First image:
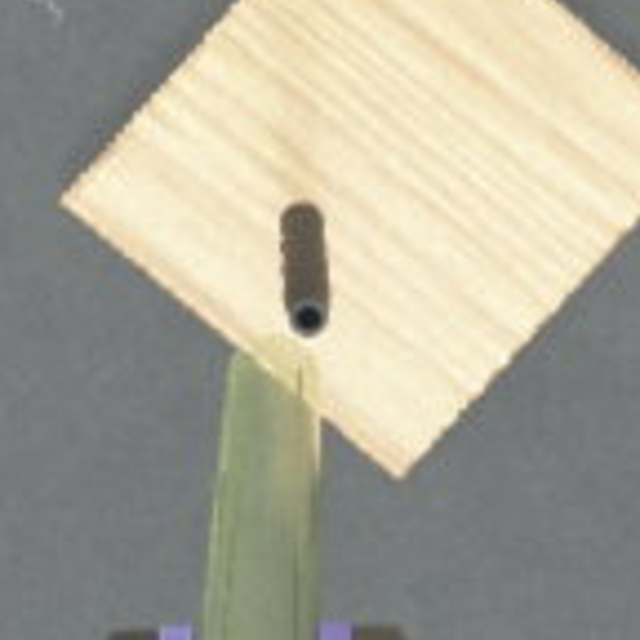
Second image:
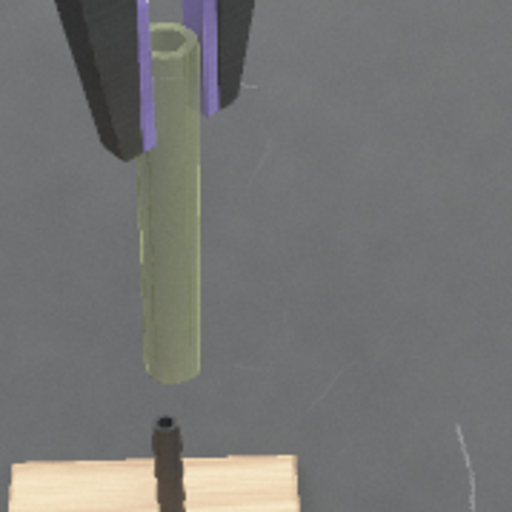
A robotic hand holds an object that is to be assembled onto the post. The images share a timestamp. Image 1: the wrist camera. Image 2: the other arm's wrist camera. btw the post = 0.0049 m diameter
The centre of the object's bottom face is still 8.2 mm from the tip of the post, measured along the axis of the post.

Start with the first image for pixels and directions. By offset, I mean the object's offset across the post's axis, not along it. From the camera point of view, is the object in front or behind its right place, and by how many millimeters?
Behind, 1.4 mm
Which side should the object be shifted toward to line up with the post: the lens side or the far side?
the lens side
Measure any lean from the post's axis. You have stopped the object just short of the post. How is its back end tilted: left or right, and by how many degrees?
Left, 2°
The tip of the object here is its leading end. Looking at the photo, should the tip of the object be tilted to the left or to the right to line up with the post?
To the left.
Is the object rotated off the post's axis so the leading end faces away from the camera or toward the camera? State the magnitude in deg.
0 deg
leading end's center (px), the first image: (273,376)
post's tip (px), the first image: (308,318)
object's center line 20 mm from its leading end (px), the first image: (267,493)
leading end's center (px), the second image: (173,367)
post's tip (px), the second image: (165,422)
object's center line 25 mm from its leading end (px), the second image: (169,229)
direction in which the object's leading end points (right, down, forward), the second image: [-0.01, 0.62, 0.79]
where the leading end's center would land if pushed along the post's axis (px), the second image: (175,406)
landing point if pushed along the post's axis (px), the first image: (272,335)
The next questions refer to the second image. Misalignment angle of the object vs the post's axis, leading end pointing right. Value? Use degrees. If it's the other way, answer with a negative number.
-2
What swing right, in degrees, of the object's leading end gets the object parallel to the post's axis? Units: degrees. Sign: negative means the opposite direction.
2
